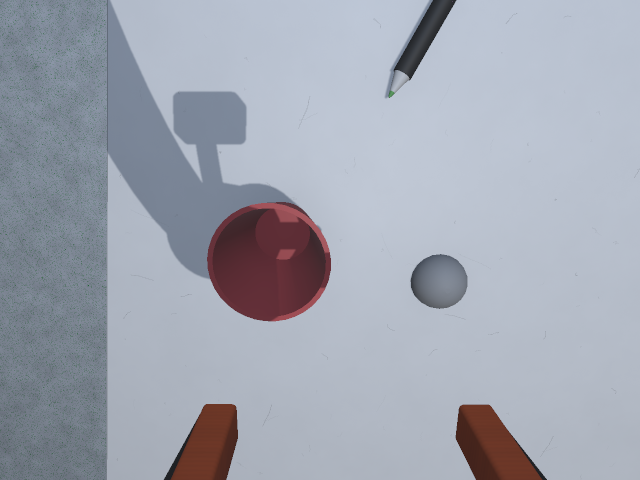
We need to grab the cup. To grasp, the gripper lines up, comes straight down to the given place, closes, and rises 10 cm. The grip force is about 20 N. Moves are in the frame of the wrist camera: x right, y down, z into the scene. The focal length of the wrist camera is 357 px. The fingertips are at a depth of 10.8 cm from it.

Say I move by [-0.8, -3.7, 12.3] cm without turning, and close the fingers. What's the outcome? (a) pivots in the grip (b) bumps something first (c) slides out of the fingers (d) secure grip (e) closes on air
e

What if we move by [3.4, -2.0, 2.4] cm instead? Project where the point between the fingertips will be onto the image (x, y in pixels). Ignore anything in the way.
[435, 333]

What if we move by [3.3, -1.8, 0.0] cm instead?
[457, 363]

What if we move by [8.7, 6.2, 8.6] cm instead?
[495, 455]

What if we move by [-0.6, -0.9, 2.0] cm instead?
[325, 367]

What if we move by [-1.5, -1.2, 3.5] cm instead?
[303, 345]

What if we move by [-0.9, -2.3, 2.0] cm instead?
[317, 327]

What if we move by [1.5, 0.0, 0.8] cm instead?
[393, 410]

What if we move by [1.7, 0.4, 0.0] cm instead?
[404, 433]
